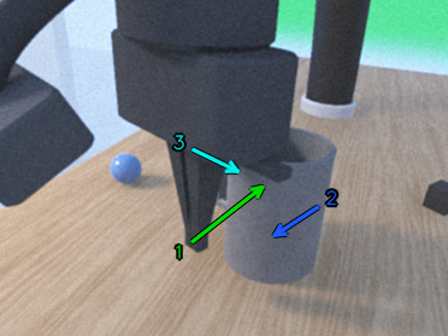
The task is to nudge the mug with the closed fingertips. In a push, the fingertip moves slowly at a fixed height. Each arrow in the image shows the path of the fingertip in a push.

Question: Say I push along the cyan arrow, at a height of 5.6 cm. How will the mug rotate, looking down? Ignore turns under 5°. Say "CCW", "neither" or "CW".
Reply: neither
